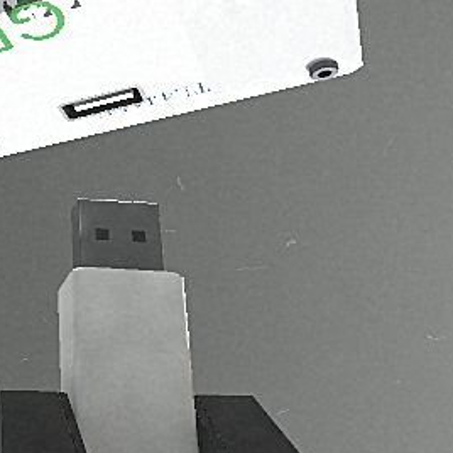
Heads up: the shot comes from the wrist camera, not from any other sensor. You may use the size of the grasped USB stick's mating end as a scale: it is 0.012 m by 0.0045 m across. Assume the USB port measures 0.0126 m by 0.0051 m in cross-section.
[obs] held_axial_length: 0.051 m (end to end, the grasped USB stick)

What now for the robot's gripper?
Tilt the grasped USB stick's rear end 2° right, pivoting on its tip. Turn it 30° counterclockwise, as seen from its rear end. Shift the grasped USB stick 8.3 mm farther from the camera. Then slide it straight in.
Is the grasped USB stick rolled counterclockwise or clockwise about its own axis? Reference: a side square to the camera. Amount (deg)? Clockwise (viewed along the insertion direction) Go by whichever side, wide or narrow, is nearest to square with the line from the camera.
17° clockwise
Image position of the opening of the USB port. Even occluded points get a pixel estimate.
x=102, y=103
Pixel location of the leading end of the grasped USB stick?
x=114, y=206
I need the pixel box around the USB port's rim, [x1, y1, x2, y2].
[60, 86, 144, 119]
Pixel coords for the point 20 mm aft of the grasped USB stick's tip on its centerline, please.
x=121, y=334
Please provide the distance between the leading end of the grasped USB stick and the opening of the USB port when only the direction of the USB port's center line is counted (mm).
22.9
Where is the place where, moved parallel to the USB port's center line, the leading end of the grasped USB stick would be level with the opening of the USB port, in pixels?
x=100, y=76
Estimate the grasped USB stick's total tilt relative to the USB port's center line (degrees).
3
